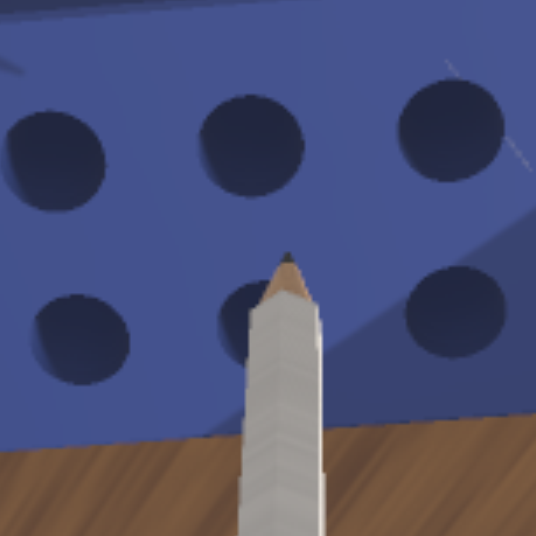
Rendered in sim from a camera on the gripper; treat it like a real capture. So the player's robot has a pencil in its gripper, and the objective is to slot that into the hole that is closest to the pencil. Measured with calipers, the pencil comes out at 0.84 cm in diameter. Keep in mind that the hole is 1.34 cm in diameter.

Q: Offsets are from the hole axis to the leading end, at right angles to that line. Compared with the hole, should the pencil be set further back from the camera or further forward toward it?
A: Further forward

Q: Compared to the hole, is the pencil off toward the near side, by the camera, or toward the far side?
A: Toward the far side, 4.8 mm.

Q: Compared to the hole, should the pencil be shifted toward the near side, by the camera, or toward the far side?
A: Toward the near side, 4.8 mm.

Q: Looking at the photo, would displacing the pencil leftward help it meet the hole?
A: Yes

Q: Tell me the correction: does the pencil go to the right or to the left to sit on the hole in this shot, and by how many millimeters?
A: To the left, 4.5 millimeters

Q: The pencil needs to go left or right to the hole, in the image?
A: Left
